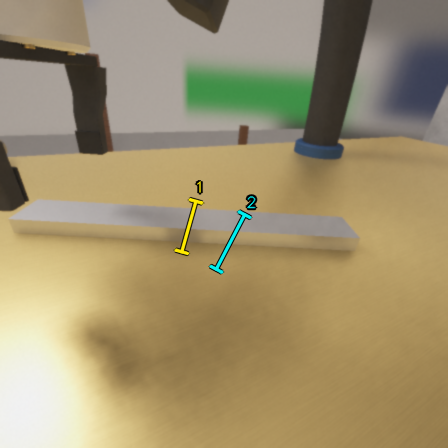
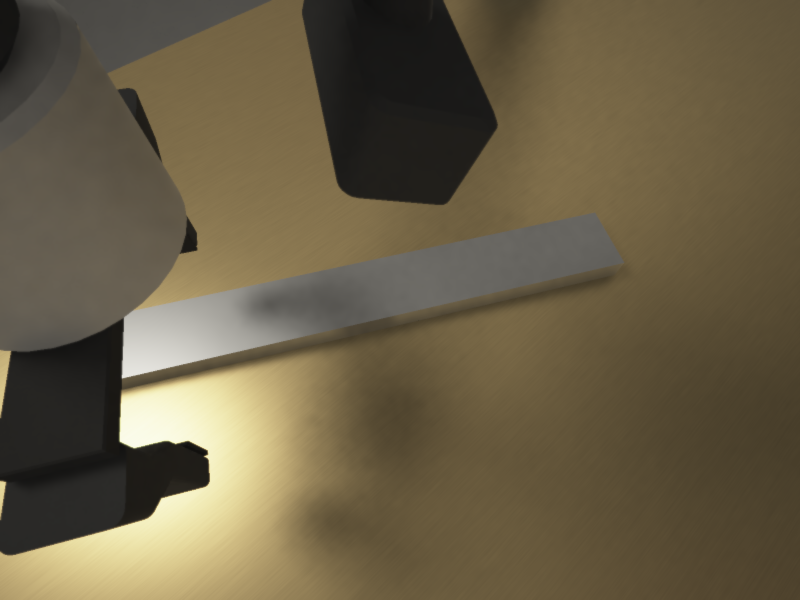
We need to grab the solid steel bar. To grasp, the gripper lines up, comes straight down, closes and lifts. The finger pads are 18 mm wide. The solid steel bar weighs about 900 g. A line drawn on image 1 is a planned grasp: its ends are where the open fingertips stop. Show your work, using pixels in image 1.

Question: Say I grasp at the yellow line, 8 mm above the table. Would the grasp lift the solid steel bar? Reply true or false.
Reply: Open fingertips: (181, 251) and (195, 201)
Way in: clear.
The fingers overlap it by 4 mm from their tips.
Width at the pads: 34 mm
Once gripped, the pads press on it head-on.
Weight: about 900 g
Center of mass: (191, 224), 1 mm horizontally from the middle of where it's gripped
The pads can hold that.
Answer: true
